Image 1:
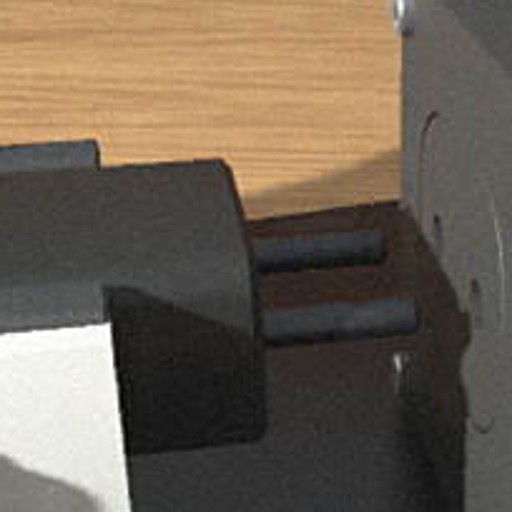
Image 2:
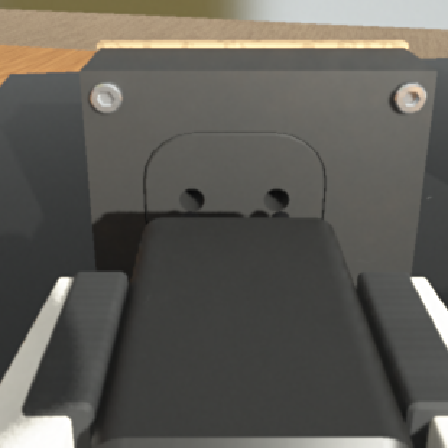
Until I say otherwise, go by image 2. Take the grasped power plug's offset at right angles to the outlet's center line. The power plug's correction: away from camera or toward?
Toward the camera.
